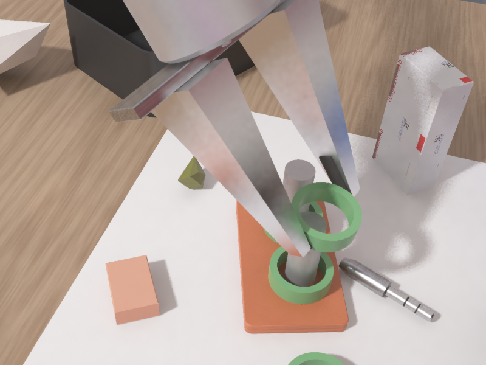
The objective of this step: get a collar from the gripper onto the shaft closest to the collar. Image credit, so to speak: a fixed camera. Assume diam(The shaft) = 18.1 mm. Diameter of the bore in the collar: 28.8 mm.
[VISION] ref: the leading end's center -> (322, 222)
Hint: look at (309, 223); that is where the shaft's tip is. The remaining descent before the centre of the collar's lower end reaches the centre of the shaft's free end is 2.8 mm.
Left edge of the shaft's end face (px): (293, 220)
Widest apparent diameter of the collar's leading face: 70 px
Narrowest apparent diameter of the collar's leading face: 56 px
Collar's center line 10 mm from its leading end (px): (326, 211)
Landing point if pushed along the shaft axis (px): (321, 226)
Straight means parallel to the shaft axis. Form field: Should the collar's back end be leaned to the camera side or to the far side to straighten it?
The back end should be leaned 7° to the far side.
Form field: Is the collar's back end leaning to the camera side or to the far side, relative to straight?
The back end leans 7° to the camera side.
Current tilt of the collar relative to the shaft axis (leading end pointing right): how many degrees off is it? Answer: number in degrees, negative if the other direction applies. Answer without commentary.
-5
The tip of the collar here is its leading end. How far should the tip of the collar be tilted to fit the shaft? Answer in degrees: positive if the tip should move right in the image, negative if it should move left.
+5°
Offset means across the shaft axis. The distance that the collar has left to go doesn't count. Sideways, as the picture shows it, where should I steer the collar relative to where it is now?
Further left
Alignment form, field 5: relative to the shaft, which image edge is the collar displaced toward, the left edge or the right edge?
Right edge
